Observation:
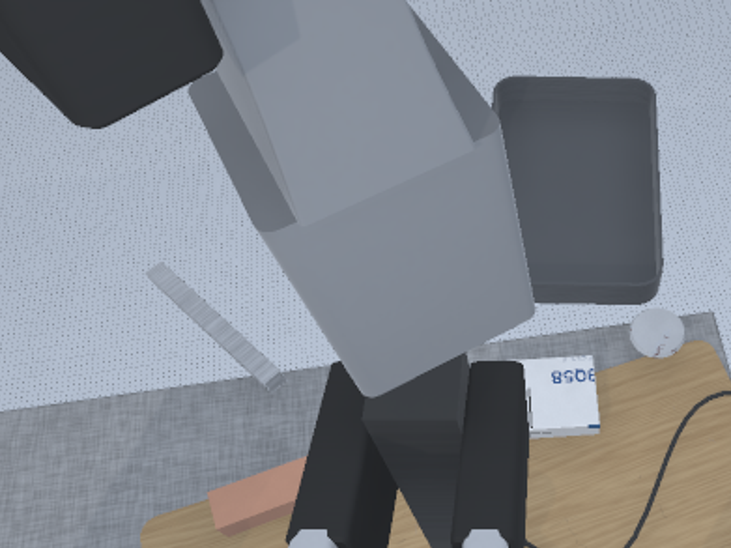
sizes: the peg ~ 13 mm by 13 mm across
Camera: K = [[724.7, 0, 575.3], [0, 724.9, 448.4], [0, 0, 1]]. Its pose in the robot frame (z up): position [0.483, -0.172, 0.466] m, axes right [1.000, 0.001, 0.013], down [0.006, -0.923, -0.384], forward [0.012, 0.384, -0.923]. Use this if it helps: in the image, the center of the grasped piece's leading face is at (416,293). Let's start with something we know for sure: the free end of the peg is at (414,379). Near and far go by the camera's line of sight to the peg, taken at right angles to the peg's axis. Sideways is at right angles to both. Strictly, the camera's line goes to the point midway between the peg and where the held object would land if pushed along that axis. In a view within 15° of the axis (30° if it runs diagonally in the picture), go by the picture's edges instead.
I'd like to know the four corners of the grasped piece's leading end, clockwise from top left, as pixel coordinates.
(299,272), (459,198), (540,316), (367,403)

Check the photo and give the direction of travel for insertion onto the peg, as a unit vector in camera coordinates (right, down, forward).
[0.00, 0.45, 0.89]

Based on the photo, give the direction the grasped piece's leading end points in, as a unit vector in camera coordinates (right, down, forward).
[0.07, 0.45, 0.89]

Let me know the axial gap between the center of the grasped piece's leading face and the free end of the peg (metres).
0.027 m

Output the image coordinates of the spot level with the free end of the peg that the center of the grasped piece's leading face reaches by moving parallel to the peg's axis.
(456,423)

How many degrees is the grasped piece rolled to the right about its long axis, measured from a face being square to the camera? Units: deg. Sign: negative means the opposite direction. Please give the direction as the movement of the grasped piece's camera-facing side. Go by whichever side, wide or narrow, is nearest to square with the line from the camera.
7

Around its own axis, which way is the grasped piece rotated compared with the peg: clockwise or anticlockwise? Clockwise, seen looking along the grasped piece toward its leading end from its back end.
Anticlockwise

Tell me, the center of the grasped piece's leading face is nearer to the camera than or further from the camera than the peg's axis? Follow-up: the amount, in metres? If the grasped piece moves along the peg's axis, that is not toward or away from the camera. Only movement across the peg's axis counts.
Nearer, 0.009 m

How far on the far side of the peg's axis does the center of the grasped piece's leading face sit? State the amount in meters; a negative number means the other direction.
-0.009

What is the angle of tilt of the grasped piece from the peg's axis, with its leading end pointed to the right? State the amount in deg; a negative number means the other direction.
4

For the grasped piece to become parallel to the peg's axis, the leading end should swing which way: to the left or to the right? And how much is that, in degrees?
Left, 4°

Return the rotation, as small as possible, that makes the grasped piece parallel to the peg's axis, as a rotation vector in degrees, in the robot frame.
[0, 4, 0]

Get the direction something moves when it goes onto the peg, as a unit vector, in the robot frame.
[0.01, -0.07, -1.00]

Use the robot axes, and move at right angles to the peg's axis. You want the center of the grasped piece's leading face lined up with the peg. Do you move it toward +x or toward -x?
-x

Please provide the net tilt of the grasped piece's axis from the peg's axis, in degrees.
4°
